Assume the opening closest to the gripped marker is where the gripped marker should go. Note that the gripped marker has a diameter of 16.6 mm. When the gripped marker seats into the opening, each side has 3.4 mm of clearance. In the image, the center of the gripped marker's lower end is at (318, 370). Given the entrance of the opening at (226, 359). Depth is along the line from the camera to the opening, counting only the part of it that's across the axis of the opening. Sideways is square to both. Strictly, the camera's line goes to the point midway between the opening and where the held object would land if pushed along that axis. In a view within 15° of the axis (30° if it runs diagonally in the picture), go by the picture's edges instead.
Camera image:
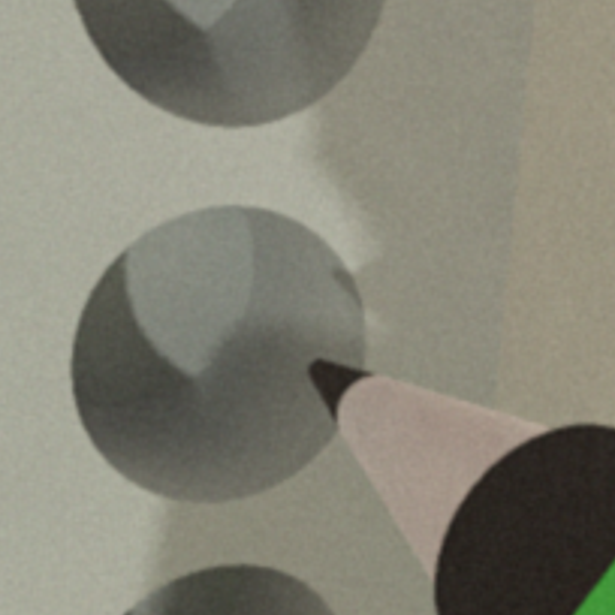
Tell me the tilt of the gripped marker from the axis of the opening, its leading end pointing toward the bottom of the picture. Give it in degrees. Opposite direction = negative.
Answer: 0
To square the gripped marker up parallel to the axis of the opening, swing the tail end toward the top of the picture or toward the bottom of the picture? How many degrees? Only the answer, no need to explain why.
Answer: 0°
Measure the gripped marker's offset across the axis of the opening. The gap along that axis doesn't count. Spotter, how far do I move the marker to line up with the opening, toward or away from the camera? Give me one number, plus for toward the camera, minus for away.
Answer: -2.4 mm
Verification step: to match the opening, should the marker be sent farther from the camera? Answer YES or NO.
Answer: YES
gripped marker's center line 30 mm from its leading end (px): (545, 546)
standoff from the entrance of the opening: 14.2 mm
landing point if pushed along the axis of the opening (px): (233, 304)
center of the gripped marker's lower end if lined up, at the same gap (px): (309, 428)
